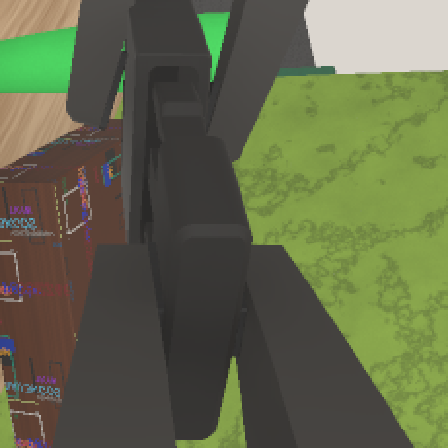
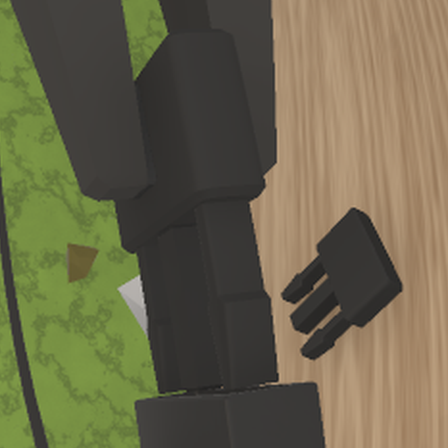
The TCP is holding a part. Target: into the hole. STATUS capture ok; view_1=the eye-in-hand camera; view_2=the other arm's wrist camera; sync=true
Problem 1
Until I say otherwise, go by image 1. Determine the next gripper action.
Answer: It's lined up and straight, so guide it straight in.
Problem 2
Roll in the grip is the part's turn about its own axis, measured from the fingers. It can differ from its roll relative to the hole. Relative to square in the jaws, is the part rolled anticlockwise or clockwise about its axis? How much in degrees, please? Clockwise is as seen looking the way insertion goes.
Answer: 0.0°
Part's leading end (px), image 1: (168, 163)
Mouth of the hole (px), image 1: (167, 162)
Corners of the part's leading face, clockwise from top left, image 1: (153, 81), (193, 81), (179, 237), (144, 237)
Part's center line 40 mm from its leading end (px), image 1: (196, 330)
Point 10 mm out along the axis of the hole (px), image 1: (174, 196)
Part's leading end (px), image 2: (212, 388)
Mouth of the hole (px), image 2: (212, 391)
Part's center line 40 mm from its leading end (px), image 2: (163, 105)
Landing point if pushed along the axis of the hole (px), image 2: (212, 391)
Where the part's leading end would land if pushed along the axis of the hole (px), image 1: (167, 162)
